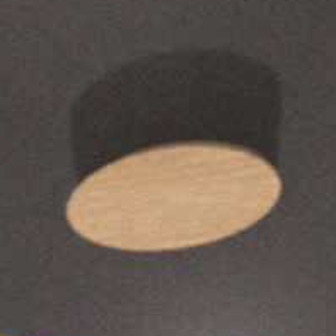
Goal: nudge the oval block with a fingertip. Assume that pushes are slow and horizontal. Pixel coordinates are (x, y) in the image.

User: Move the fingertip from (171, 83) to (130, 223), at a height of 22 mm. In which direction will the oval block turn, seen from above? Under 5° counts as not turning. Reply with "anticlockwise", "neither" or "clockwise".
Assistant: anticlockwise
